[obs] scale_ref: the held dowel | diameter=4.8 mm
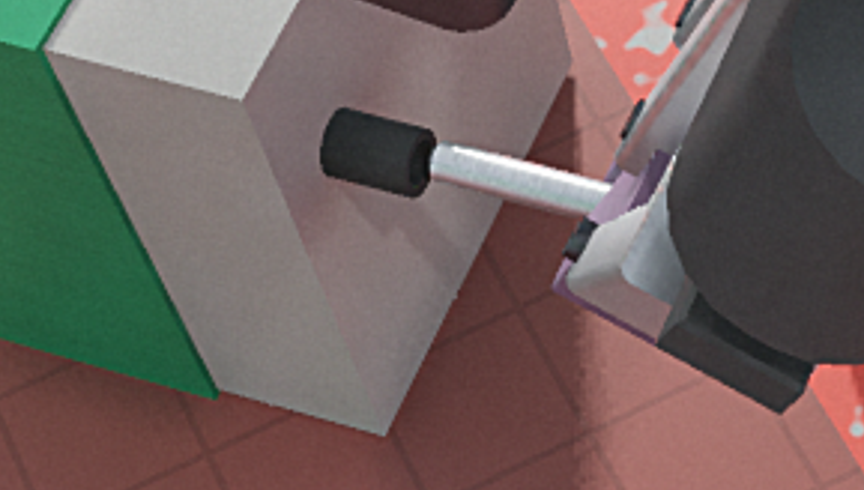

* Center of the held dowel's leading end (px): (433, 159)
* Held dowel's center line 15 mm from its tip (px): (554, 191)
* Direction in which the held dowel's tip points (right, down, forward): [-0.94, -0.26, 0.22]
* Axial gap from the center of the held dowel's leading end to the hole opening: 1.4 mm
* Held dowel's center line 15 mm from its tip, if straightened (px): (554, 190)
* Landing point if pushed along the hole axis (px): (422, 156)
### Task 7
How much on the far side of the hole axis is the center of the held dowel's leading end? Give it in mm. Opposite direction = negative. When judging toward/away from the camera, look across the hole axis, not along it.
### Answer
-0.1
